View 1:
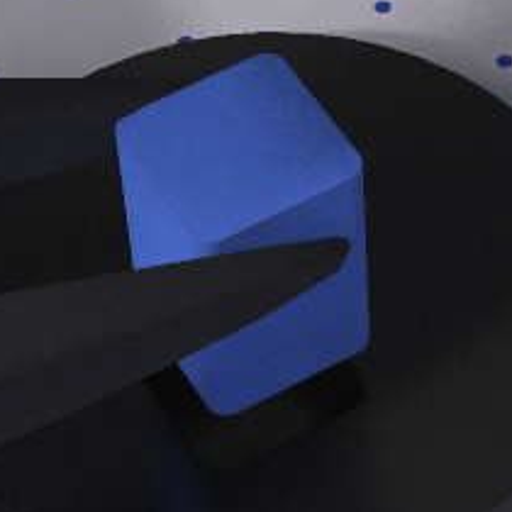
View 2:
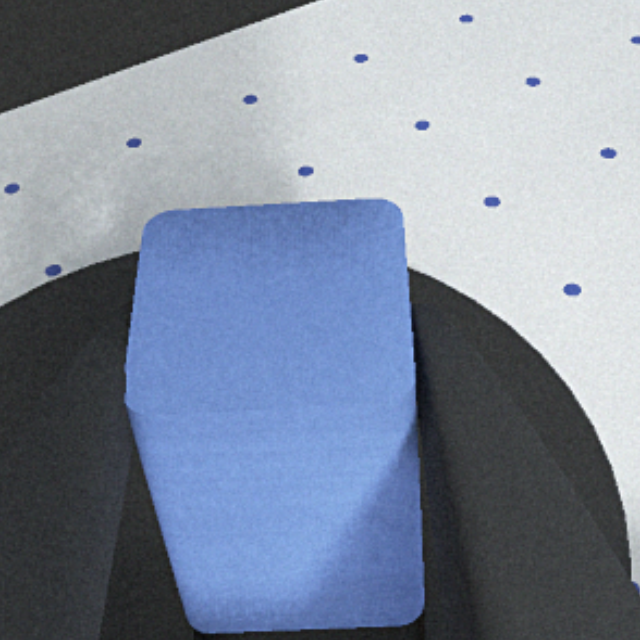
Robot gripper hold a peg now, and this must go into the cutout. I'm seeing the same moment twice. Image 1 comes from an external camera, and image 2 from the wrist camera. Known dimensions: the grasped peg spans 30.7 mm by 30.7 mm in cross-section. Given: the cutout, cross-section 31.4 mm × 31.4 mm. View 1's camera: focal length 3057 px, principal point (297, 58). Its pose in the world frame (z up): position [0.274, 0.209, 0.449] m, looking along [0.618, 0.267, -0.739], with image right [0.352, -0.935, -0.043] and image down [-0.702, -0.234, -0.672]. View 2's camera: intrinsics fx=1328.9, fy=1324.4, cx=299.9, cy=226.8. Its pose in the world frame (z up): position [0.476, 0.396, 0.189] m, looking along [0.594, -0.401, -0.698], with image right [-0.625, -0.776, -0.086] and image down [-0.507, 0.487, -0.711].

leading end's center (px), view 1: (253, 319)
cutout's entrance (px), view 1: (248, 371)
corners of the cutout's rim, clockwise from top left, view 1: (126, 348), (281, 273), (372, 395), (213, 475)
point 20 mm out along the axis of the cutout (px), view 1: (241, 301)
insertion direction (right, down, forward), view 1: [0.04, 0.67, 0.74]
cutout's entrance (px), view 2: (304, 593)
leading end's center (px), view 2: (304, 525)
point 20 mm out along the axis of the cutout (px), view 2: (291, 514)
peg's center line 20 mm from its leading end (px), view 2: (290, 436)
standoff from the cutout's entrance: 15.5 mm
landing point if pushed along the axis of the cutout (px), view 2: (313, 585)
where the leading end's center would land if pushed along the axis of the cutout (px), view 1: (258, 374)
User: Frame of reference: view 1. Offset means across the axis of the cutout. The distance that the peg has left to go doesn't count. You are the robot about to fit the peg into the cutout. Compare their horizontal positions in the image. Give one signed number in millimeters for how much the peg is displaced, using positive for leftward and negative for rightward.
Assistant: -1.7 mm
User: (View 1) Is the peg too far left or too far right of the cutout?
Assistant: right
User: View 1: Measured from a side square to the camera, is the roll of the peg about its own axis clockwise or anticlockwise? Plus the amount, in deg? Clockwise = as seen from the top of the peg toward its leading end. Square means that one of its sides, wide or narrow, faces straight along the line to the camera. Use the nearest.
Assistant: 26° anticlockwise
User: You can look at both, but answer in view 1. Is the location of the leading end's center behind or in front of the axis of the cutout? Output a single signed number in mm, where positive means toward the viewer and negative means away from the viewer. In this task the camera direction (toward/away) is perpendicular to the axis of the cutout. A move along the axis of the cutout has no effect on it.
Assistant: 0.7
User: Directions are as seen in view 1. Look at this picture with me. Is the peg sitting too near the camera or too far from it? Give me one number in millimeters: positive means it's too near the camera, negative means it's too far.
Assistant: +0.7 mm
